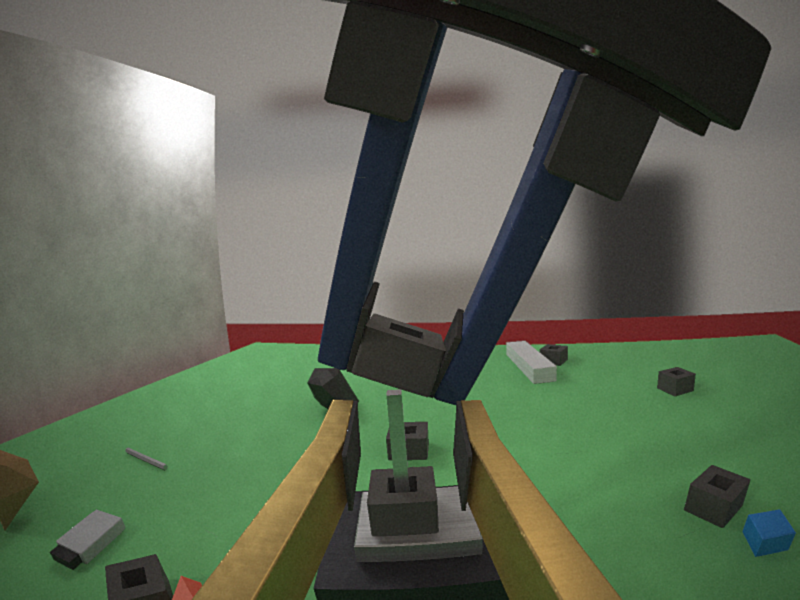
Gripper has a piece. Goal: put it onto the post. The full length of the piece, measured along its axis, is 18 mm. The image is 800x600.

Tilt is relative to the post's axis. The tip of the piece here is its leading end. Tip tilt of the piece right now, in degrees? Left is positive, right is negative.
+22°
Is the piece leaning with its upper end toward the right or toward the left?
Its upper end is leaning toward the right.
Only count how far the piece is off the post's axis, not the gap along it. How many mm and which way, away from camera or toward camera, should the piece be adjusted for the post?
4.2 mm away from the camera.
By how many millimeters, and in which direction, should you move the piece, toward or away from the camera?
4.2 mm away from the camera
